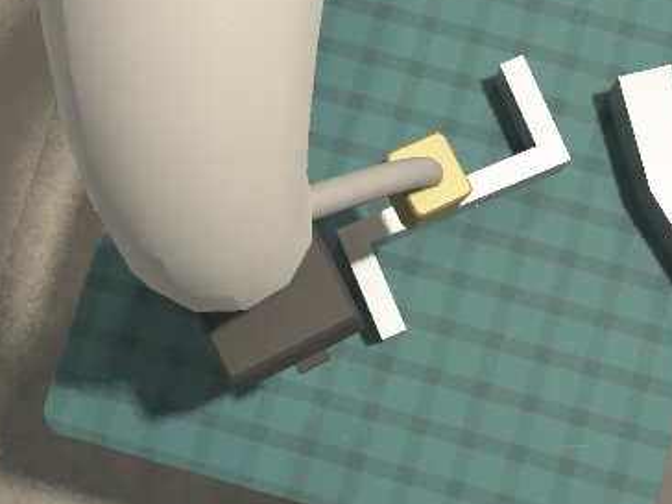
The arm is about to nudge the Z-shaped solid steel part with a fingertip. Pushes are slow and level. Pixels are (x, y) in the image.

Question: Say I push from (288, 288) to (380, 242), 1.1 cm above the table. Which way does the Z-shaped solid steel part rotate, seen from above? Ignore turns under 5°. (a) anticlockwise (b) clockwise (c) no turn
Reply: c
